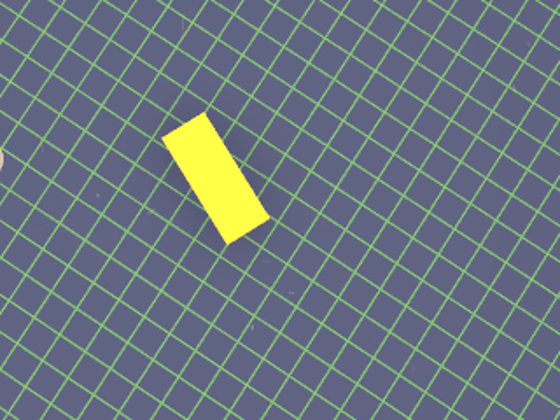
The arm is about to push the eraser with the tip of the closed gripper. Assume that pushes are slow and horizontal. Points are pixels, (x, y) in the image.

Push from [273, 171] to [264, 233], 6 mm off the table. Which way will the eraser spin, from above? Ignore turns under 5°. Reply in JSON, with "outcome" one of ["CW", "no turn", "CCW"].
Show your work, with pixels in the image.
In the image, it goes mostly down.
The center of mass is at [215, 178].
The push's line passes right of the center of mass.
Pushing down, right of the center of mass, turns it clockwise.
Answer: {"outcome": "CW"}
